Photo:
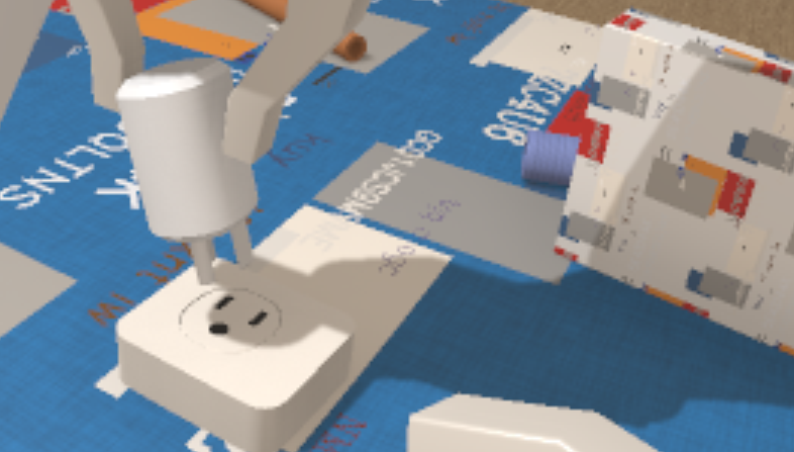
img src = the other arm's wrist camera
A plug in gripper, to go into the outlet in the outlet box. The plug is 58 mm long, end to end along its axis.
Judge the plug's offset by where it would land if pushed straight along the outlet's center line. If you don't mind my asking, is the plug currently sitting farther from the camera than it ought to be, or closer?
closer
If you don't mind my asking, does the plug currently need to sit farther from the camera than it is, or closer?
farther
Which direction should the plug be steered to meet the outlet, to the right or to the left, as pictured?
It should be steered to the right.
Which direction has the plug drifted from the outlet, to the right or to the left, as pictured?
It has drifted to the left.
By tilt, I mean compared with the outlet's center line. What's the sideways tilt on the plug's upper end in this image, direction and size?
Left, 13.9°
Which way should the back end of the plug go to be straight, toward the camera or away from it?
Toward the camera, by 11.9°.
